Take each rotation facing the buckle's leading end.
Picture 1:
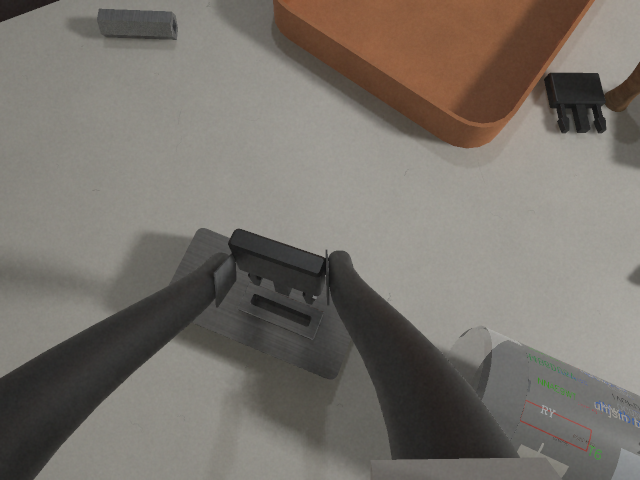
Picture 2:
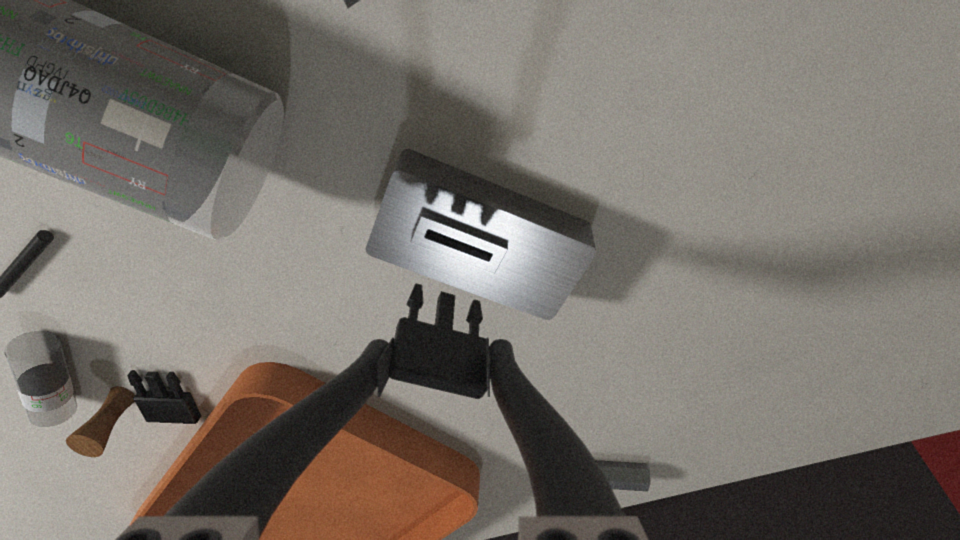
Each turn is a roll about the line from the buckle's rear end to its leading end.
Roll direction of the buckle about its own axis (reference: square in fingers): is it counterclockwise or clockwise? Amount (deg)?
21° counterclockwise
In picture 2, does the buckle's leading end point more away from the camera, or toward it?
Away
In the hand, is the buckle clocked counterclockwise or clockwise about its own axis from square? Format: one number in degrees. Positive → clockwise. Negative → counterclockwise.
-21
